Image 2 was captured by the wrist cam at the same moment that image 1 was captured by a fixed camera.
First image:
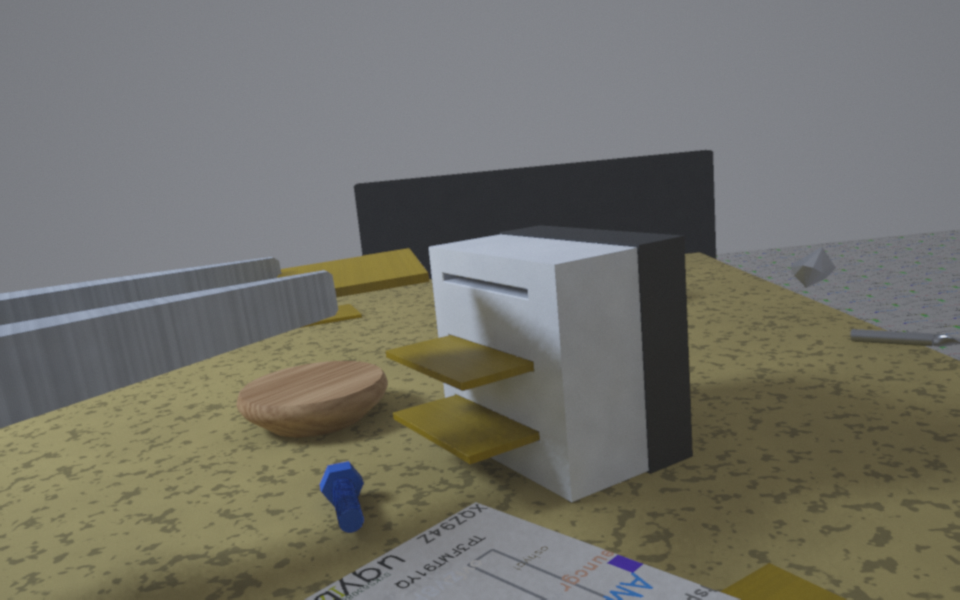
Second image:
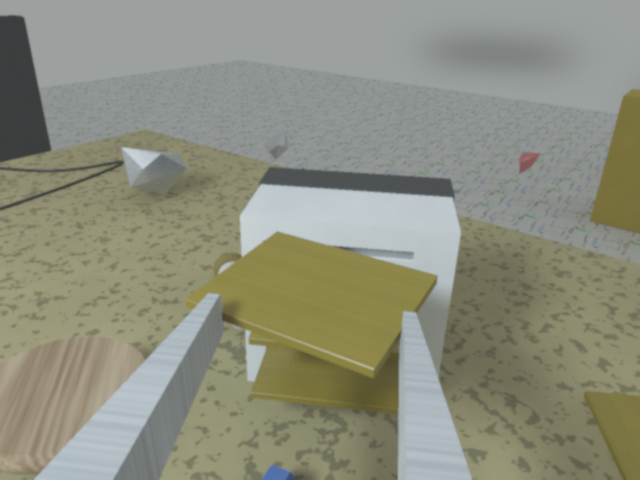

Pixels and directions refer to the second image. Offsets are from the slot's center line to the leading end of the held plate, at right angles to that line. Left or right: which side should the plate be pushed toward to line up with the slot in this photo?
left
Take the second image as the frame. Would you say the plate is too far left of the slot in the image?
No
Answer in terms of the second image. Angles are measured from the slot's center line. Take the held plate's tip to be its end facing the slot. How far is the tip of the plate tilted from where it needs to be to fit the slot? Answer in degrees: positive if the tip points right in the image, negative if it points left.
+21°
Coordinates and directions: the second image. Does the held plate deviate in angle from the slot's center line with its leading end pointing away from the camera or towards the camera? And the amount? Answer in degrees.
6° towards
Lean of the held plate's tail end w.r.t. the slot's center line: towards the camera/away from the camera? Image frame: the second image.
Away
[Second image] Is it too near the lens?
Yes
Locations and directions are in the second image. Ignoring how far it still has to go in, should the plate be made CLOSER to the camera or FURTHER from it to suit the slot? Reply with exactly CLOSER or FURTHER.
FURTHER
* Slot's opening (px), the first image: (481, 284)
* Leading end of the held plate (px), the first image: (418, 263)
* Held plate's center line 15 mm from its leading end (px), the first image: (371, 271)
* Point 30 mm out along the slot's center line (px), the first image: (404, 301)
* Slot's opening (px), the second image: (337, 250)
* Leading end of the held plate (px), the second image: (352, 255)
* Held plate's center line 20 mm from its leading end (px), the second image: (320, 286)
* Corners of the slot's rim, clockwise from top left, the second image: (263, 240), (414, 252), (413, 260), (263, 248)
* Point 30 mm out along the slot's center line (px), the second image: (327, 293)
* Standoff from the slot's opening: 26.6 mm
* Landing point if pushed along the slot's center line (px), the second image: (358, 220)
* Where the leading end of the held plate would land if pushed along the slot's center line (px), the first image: (488, 250)
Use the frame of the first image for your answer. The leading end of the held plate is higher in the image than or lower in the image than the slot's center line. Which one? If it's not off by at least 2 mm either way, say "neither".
Higher
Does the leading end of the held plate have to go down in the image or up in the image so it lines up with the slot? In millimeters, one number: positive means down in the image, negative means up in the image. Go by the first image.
11.0
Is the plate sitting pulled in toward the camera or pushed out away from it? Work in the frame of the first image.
Pulled in toward the camera, 9.1 mm.
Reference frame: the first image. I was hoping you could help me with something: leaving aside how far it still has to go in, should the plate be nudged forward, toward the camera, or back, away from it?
back
